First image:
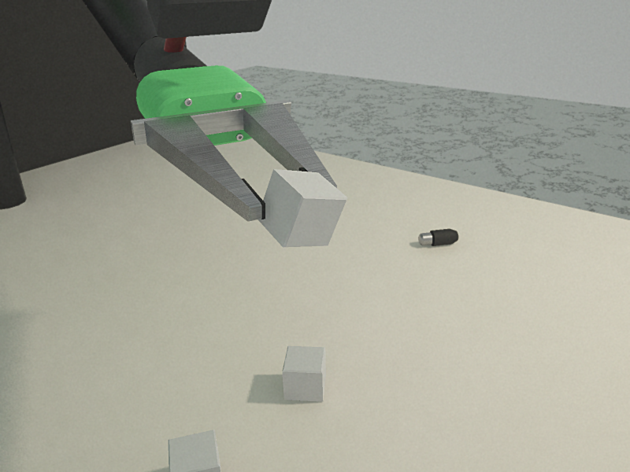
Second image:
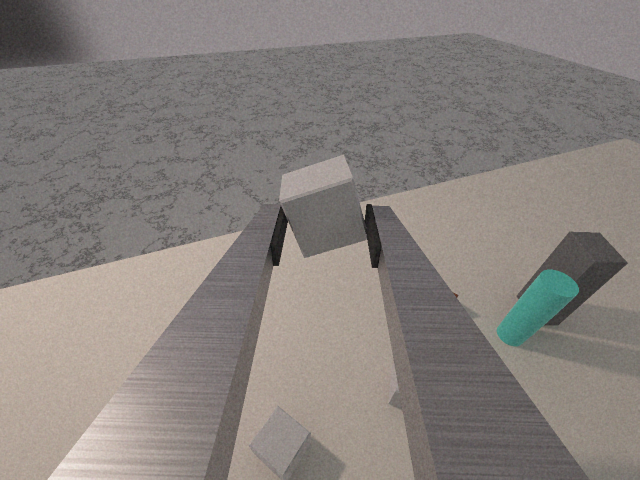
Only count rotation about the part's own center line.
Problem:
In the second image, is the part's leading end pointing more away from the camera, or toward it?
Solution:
away

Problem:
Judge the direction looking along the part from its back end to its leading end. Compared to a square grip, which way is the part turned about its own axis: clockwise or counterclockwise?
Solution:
counterclockwise

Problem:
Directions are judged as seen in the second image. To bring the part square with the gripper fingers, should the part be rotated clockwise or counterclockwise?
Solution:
clockwise

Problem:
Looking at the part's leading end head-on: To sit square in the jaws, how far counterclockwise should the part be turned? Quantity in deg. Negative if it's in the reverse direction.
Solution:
18
